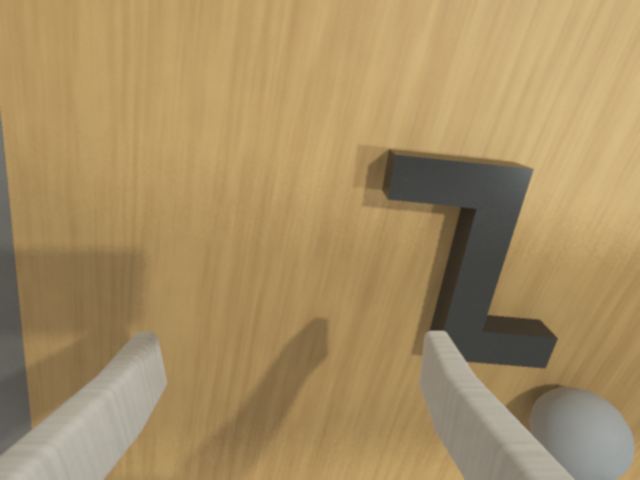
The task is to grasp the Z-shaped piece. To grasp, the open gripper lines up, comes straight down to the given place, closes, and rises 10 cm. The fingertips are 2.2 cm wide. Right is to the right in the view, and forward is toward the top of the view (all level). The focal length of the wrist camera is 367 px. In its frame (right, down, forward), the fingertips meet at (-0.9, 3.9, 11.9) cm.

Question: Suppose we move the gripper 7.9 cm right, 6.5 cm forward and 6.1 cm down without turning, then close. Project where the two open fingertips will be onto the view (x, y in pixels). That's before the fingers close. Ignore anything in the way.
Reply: (388, 133) and (593, 132)

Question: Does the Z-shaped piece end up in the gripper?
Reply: No

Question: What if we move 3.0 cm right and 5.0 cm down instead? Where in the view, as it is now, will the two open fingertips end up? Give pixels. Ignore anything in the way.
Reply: (272, 285) and (460, 285)

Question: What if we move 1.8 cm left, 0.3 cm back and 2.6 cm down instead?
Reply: (144, 321) and (358, 320)

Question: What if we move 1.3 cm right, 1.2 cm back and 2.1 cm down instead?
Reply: (222, 348) and (437, 347)

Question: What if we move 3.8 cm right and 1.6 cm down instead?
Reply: (284, 330) and (515, 329)

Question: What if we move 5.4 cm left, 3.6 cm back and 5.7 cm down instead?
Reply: (112, 340) and (278, 339)

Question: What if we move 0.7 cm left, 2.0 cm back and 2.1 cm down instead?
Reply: (175, 365) and (386, 365)

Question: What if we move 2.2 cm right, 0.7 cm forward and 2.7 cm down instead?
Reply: (244, 298) and (463, 297)
